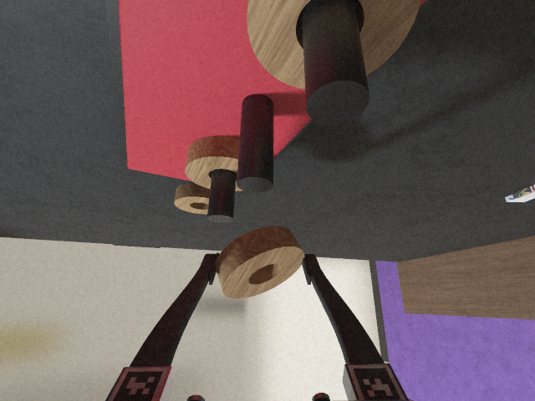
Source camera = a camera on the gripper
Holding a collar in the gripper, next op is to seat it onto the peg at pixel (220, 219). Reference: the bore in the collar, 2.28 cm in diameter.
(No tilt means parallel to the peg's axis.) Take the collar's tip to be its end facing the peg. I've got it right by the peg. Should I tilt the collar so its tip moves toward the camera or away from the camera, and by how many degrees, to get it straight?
Tip toward the camera, 22°

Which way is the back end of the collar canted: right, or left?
It's canted right.

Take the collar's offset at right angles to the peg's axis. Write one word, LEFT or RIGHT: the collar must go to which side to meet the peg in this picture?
LEFT

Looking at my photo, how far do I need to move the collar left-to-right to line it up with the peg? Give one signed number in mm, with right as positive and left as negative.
-25.6 mm

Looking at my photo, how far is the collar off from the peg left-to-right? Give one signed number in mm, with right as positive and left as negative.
+25.6 mm
